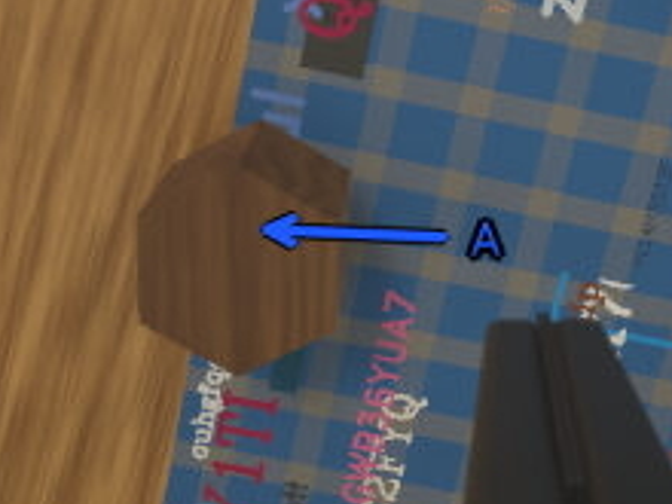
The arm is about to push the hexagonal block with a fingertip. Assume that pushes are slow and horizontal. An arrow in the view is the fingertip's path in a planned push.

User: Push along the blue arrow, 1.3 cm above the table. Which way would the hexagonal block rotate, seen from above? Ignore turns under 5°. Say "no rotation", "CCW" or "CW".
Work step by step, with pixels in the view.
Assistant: The push goes from (442, 237) to (268, 229).
In the view, it goes mostly left.
The center of mass is at (250, 242). Projected to the push's height, it's at (254, 232).
The push's line passes through the center of mass.
Pushing left, through the center of mass, slides it with almost no turn.
Answer: no rotation
